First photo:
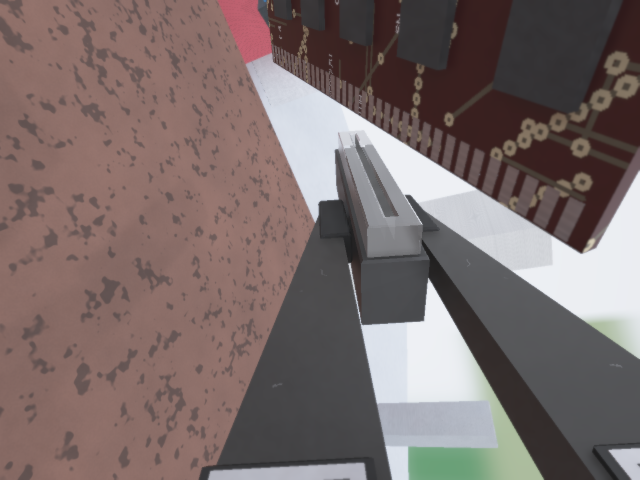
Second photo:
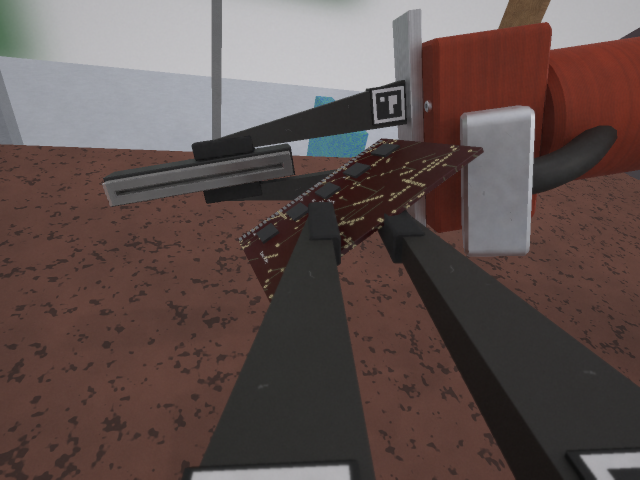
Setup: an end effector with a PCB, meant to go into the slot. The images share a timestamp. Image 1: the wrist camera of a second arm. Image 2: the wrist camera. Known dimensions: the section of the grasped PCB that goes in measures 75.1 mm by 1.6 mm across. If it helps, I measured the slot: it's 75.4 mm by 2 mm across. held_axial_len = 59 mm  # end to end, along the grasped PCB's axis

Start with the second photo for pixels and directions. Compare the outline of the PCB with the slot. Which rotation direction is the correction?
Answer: Clockwise
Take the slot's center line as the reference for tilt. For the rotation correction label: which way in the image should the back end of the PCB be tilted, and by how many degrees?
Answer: Left, 9.5°
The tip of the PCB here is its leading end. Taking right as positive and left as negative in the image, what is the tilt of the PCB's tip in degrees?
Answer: -9.5°
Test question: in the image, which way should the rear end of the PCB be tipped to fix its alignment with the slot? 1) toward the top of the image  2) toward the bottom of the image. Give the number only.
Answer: 2
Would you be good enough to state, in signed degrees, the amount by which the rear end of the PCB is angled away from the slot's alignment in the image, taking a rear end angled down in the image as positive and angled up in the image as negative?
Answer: -2.6°
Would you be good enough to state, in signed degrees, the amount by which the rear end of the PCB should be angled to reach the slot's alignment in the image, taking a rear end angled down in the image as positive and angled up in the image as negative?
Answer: +2.6°
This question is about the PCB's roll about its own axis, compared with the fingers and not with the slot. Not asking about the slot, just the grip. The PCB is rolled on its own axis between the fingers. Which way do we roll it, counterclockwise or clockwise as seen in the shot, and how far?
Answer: Clockwise, 29.1°
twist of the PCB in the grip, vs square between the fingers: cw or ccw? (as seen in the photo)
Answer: ccw
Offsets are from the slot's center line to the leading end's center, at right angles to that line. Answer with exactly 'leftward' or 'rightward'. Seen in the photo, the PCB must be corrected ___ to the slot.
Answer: leftward
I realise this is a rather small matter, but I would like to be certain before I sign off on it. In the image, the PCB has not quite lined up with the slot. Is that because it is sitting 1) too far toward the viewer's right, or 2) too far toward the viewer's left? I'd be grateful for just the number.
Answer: 1
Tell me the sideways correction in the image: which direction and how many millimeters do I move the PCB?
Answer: Left, 47.5 mm
